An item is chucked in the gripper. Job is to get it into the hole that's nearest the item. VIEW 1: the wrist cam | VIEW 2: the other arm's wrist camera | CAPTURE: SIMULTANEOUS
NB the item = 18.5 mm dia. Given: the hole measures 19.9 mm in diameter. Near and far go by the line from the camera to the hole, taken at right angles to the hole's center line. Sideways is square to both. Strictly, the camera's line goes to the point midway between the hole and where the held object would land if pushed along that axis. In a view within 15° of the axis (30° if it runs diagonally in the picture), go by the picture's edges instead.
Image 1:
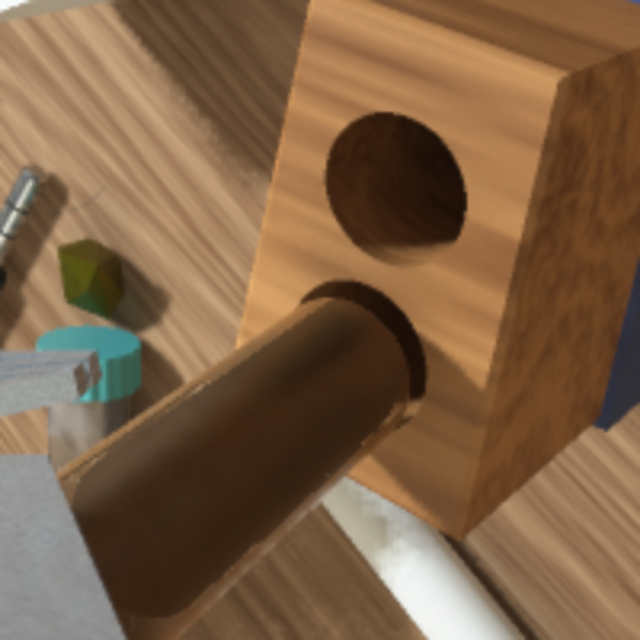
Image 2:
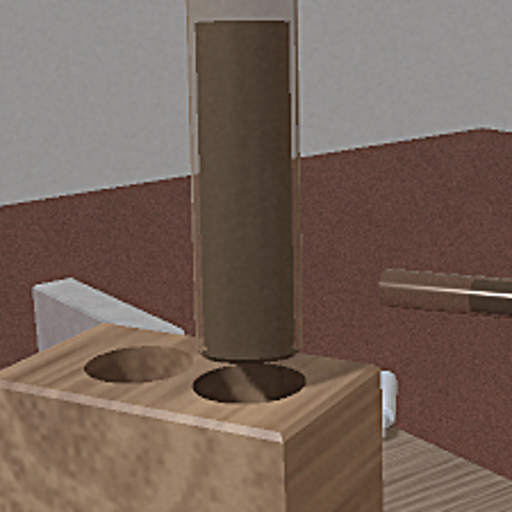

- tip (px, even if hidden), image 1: (343, 368)
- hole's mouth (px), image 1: (356, 356)
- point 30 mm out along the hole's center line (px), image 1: (237, 427)
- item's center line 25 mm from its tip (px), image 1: (264, 432)
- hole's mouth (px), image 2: (249, 382)
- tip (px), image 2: (249, 352)
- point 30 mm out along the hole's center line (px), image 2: (241, 215)
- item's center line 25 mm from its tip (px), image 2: (246, 209)
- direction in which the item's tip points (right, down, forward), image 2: [0.01, 0.99, 0.17]
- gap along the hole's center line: 5.2 mm
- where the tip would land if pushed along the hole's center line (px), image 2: (250, 381)
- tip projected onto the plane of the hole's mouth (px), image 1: (362, 357)
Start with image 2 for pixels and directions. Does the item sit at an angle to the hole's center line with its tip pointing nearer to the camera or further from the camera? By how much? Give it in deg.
7° nearer
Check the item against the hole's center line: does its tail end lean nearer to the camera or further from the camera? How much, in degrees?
7° further
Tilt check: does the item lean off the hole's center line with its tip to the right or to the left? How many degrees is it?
1° left
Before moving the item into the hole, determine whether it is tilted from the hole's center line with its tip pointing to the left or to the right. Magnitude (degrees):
1° left
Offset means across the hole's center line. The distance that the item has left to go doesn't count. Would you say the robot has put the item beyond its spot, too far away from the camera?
Yes
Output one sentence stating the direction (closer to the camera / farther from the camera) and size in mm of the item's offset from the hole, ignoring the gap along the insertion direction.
The item is 0.8 mm farther from the camera.
